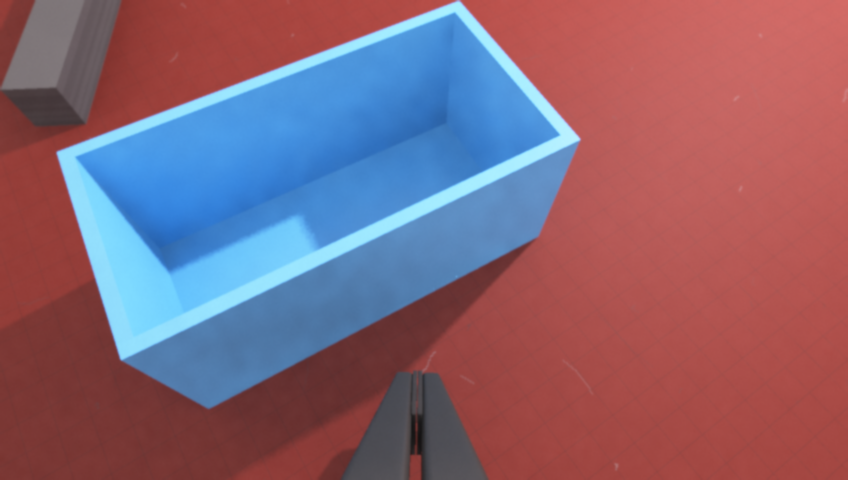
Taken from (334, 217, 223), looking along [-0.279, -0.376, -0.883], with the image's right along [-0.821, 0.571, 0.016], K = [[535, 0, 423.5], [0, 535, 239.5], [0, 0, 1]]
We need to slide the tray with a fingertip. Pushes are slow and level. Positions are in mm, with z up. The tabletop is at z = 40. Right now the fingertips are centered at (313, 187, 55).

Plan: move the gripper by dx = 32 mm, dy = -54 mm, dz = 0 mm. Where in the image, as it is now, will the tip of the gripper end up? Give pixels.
(245, 310)

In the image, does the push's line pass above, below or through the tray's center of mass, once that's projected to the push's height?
Below it

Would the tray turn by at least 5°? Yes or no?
Yes
